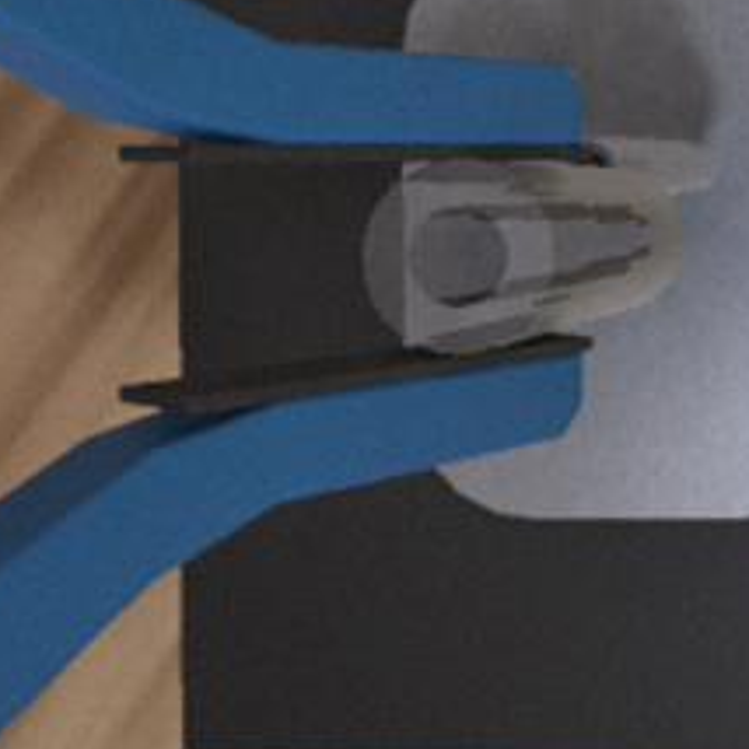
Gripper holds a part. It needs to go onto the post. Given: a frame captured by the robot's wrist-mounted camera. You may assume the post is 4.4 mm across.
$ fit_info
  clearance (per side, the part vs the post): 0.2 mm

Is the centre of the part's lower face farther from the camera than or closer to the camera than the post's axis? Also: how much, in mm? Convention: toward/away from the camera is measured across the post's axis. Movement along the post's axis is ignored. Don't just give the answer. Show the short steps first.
Leading end at (616, 238), post at (589, 167)
Gap along the axis ≈ 0.9 mm
Pushed straight on, it lands at (620, 237)
Its miss has a component of 24.7 px closer to the camera
Scale that way ≈ 14.89 px/mm
Offset = 24.7 / 14.89 = 1.7 mm
Final answer: closer, 1.7 mm

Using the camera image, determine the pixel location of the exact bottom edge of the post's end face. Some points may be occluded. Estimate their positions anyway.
(591, 193)

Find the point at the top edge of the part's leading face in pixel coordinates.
(610, 168)

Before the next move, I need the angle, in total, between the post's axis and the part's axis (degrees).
1 deg
